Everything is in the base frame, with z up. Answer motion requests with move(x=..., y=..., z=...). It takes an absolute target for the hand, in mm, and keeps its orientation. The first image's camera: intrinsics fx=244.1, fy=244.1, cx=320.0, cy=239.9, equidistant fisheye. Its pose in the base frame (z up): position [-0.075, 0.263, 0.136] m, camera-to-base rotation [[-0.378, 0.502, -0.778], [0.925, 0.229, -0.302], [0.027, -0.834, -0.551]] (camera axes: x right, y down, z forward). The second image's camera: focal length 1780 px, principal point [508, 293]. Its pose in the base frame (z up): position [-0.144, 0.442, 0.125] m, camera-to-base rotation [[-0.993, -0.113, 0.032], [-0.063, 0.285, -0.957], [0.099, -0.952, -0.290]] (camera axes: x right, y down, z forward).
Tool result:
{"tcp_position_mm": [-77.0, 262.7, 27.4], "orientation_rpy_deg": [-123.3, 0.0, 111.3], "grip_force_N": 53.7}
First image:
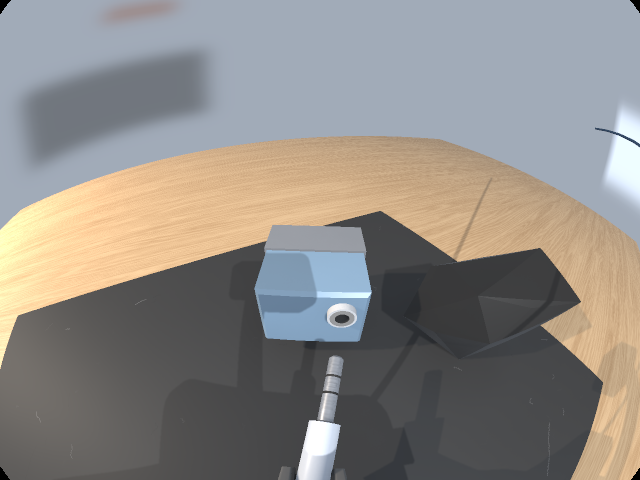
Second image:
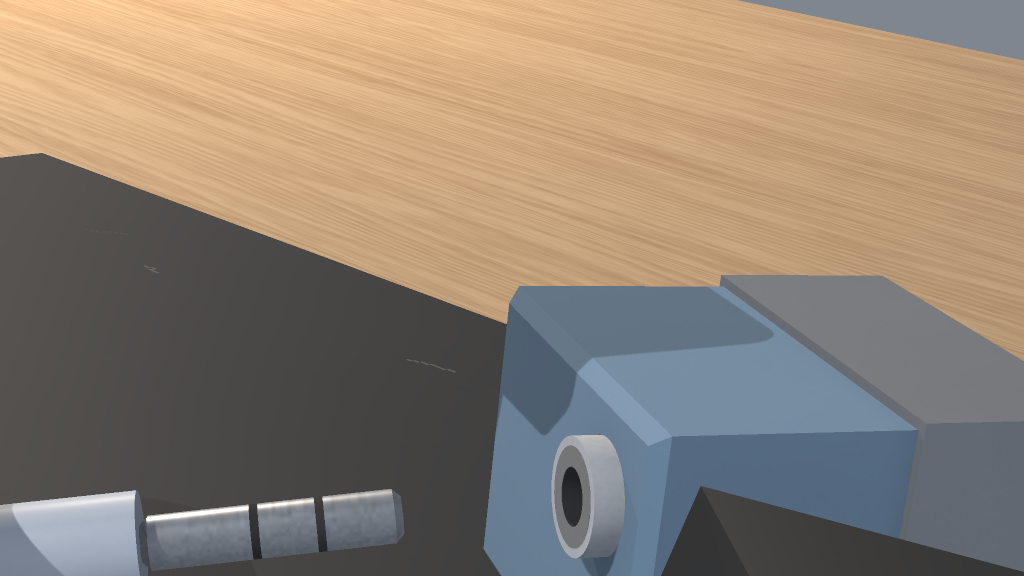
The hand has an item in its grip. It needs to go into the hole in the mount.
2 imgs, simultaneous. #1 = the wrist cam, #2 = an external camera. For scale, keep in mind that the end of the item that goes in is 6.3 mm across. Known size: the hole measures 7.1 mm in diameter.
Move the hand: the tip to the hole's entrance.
move(x=-96.5, y=258.3, z=30.3)
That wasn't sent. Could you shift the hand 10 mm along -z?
move(x=-77.0, y=262.7, z=17.4)
